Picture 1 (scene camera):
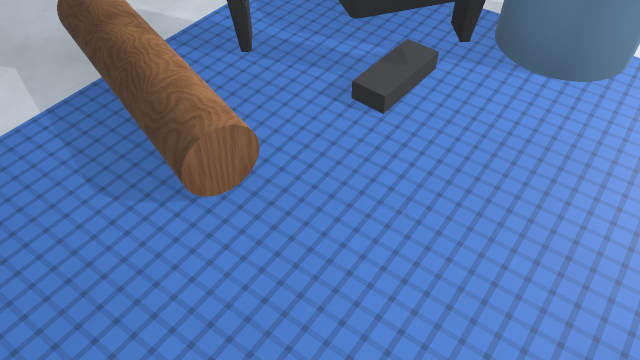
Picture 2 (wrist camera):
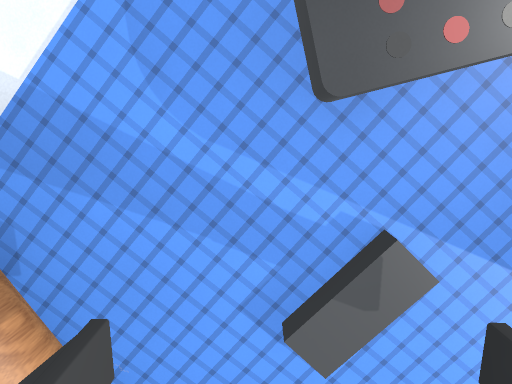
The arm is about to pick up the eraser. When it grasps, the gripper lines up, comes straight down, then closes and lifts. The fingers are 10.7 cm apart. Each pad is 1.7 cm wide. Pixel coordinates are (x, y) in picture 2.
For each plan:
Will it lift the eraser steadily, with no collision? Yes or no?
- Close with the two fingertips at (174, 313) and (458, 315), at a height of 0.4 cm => Yes
